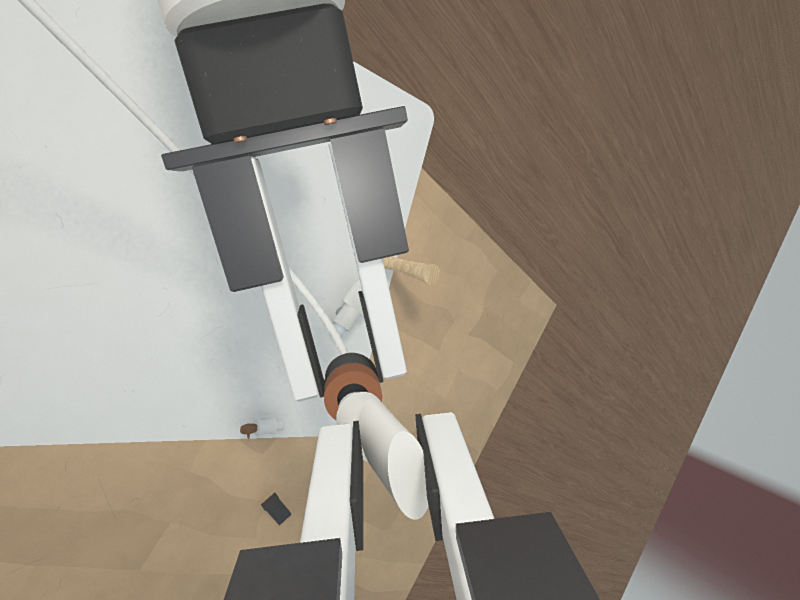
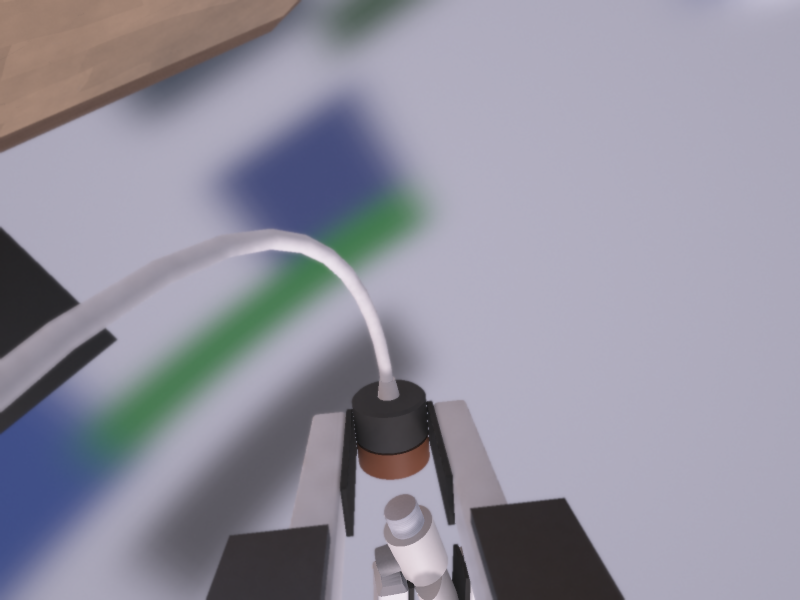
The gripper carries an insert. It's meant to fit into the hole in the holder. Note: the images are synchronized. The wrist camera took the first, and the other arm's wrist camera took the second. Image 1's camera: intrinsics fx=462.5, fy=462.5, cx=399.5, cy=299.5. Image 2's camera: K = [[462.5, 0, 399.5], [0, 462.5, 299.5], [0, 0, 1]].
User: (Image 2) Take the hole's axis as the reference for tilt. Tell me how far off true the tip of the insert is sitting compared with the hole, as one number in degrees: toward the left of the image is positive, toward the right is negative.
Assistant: 16°

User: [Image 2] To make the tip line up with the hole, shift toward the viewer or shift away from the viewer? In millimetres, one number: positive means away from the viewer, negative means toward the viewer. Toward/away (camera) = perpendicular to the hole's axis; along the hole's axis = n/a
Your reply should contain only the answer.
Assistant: 5

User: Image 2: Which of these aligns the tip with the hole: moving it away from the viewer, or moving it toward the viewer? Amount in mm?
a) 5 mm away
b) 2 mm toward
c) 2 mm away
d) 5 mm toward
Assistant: a

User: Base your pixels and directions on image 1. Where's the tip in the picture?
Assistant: (353,407)

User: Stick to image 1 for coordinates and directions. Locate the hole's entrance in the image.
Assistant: (353,398)

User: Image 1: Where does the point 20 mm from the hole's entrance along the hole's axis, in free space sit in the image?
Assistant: (355,421)

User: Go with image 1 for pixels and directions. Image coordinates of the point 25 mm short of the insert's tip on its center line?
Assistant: (375,434)

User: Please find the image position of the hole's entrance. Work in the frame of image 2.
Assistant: (394,456)

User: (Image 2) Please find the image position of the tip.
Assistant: (399,506)

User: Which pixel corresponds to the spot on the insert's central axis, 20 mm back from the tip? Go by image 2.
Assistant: (418,548)

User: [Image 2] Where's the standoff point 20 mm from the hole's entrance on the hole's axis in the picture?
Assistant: (398,502)

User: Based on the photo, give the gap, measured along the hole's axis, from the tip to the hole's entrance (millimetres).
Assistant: 17

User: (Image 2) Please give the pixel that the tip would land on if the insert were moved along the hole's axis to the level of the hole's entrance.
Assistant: (395,464)

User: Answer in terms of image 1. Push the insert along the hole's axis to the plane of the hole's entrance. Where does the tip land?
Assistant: (351,388)

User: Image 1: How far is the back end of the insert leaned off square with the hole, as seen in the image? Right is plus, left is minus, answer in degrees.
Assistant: 15°

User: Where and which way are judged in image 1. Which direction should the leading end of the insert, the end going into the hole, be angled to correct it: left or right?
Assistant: right
